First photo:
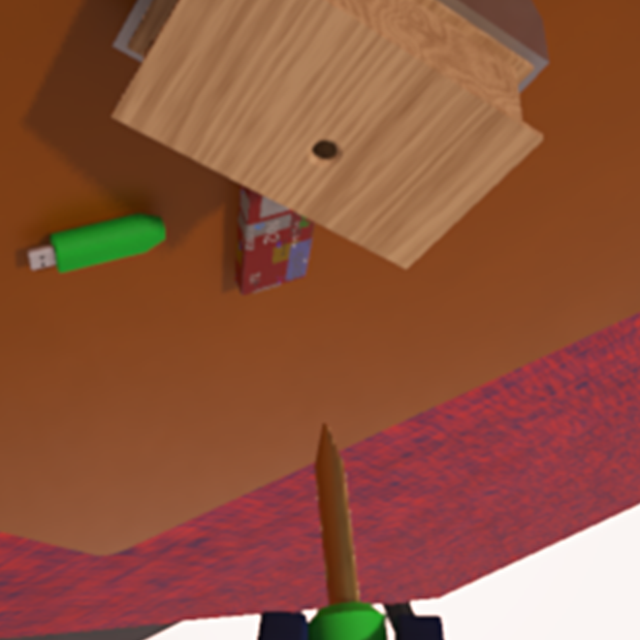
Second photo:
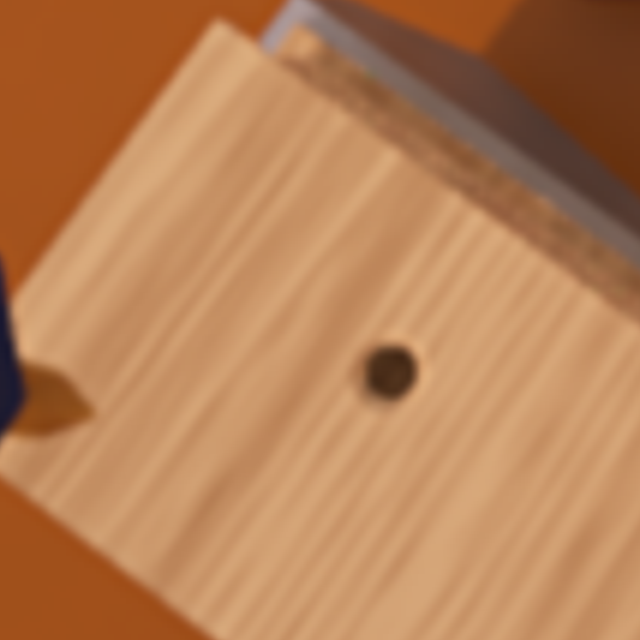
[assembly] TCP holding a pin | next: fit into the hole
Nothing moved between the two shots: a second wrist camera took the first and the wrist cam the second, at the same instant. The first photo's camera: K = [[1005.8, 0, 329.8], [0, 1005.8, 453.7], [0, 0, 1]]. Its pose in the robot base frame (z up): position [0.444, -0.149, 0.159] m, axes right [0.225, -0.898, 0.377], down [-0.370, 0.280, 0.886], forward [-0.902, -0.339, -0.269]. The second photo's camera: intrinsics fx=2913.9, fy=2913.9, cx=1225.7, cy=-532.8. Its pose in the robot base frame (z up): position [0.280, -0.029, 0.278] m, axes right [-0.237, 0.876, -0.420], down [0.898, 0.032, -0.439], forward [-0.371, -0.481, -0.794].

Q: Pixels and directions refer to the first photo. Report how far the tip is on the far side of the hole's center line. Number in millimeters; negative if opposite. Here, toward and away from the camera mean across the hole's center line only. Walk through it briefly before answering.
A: The first photo: tip at [324, 424], hole at [324, 153]
The second photo: tip at [93, 414], hole at [388, 372]
Let g be the gap along the axis, d the offset away from the first photo's camera, and s the offset to the right in the first photo
s ≈ 2.1 mm
In the first photo it looks 46.4 mm out along the axis: 0.64 g + 0.77 d - 0.01 s = 46.4
In the second photo it looks -4.0 mm across the axis (down is positive): -0.94 d - 0.34 s = -4.0
Solving: g = 68.3 mm, d = 3.5 mm
Answer: +3.5
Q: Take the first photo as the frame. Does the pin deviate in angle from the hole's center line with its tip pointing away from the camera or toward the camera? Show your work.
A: If it were straight, the pin would be seen about 55° from end-on
It's seen about 67° from end-on
Its tail end leans 67 - 55 = 12° away from the camera, so its tip points toward the camera
Answer: toward
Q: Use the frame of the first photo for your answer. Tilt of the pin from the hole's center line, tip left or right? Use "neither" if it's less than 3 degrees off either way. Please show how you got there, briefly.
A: Tip at [324, 424]
30 mm back along its center line: [342, 587]
If it were straight, that would be at [319, 574]
The difference has a component of 24.2 px right
At about 6.05 px/mm, that's 24.2 / 6.05 = 4.0 mm
Its tail end leans asin(4.0 / 30) = 8° that way, so its tip points left
Answer: left
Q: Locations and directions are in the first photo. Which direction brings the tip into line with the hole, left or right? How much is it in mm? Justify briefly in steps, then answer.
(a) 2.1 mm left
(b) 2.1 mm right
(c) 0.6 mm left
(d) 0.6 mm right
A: Tip at [324, 424], hole at [324, 153]
Gap along the axis ≈ 68.5 mm
Pushed straight in, it lands at [333, 166]
Its miss has a component of 9.7 px right
Scale that way ≈ 4.65 px/mm
Offset = 9.7 / 4.65 = 2.1 mm
Answer: a
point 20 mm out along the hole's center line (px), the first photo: [321, 219]
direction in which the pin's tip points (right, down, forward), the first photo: [-0.10, -0.93, 0.36]
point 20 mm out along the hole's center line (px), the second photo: [322, 394]
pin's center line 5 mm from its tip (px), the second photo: [59, 407]
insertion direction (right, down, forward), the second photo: [0.02, 0.20, 0.98]
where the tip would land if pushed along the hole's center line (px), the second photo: [371, 335]
